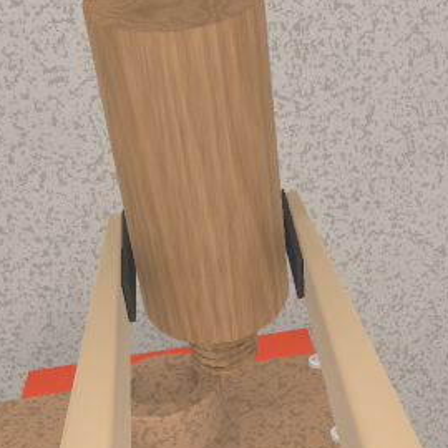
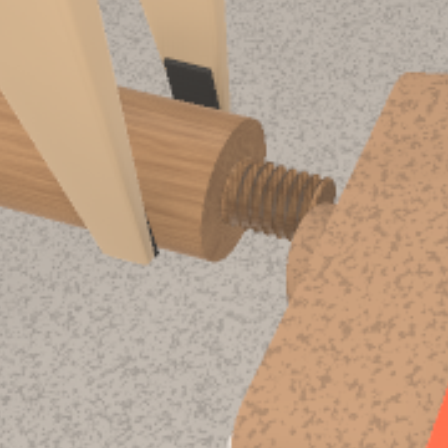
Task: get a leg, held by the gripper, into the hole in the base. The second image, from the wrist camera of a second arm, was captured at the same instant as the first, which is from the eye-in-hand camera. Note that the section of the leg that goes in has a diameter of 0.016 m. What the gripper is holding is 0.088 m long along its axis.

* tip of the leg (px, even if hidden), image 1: (225,351)
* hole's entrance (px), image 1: (163,383)
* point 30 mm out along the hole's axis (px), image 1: (142,268)
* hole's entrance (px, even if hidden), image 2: (318,267)
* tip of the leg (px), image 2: (323,212)
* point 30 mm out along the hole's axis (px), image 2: (188,256)
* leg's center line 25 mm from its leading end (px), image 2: (210,184)
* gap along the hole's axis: 5.4 mm
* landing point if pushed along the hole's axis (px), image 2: (346,214)
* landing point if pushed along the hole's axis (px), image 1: (227,370)
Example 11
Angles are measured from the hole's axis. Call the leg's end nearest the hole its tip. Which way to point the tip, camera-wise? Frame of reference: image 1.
Toward the camera.
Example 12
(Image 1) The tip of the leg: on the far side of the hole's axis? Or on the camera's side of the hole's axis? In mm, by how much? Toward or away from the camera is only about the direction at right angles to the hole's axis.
0.2 mm to the far side
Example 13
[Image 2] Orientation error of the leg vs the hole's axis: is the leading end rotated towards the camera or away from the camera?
away
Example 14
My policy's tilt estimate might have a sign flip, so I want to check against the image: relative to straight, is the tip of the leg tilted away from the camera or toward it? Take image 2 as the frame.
The tip is tilted away from the camera.
